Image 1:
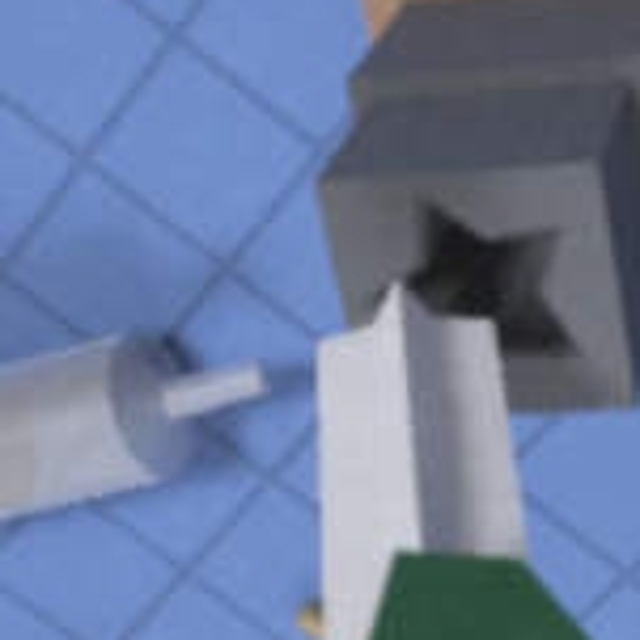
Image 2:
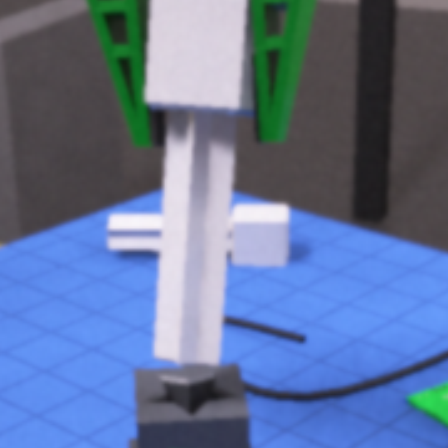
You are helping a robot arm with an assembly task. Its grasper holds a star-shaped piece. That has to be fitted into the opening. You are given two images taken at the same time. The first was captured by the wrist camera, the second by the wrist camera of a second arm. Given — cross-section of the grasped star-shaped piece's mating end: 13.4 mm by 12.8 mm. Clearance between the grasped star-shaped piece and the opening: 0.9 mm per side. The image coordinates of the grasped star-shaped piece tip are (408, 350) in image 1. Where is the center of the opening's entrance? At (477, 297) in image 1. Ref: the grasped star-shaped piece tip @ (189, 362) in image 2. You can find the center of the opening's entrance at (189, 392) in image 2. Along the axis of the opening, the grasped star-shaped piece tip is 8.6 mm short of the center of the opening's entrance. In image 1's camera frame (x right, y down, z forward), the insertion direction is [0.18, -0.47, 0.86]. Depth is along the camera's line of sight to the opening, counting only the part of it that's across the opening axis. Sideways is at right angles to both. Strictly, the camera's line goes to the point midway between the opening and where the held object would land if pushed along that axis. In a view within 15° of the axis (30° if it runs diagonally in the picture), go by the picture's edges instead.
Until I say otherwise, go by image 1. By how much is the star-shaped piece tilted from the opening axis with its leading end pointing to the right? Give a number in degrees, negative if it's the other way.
-17
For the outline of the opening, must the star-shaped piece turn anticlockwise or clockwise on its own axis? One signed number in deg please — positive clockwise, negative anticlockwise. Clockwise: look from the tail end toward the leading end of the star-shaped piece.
-23
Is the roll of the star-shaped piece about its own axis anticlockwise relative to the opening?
no
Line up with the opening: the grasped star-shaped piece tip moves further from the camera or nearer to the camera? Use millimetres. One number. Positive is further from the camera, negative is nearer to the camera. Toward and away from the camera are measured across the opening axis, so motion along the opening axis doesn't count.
-2
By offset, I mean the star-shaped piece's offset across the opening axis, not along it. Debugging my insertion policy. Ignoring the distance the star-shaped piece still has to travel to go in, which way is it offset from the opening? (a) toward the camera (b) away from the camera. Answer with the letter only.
b
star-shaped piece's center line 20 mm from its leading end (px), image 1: (422, 506)
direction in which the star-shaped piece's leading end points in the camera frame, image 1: [-0.12, -0.54, 0.83]
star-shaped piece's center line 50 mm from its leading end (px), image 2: (207, 102)
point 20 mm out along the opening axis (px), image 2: (186, 301)
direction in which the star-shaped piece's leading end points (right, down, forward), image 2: [-0.08, 0.98, 0.20]
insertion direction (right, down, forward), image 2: [0.00, 0.88, 0.47]
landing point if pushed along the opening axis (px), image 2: (191, 400)
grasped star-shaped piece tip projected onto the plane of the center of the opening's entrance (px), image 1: (434, 300)
